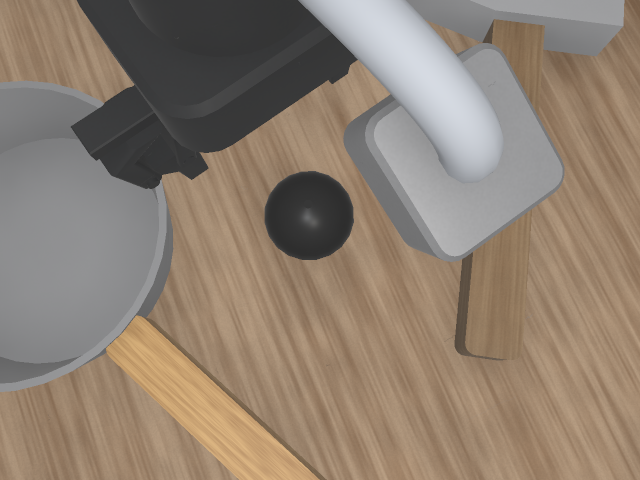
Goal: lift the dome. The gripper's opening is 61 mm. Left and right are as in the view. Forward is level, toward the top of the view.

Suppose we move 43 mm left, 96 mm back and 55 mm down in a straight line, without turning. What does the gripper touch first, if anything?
The pan
